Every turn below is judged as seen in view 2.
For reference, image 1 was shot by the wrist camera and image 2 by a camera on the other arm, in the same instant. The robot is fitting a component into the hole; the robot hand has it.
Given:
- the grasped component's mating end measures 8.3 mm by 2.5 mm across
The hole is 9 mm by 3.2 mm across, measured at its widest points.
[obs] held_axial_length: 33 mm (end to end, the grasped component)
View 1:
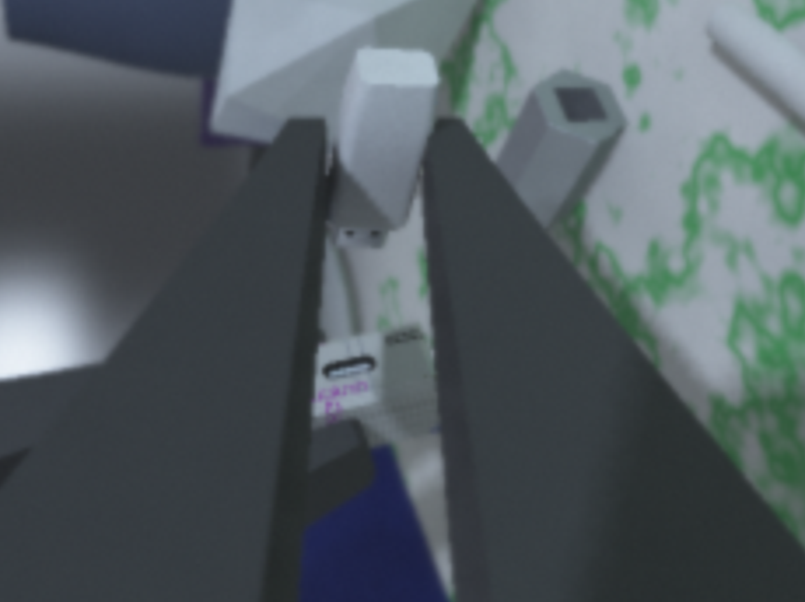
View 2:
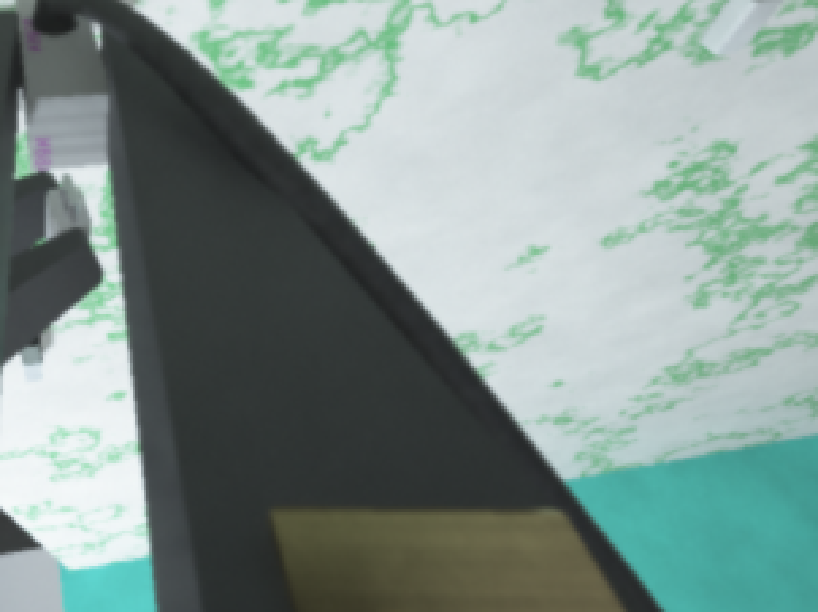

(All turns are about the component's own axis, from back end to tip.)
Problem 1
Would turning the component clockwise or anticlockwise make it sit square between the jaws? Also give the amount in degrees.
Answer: 6° anticlockwise
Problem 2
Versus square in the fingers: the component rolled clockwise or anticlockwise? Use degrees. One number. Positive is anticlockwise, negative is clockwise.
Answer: -6
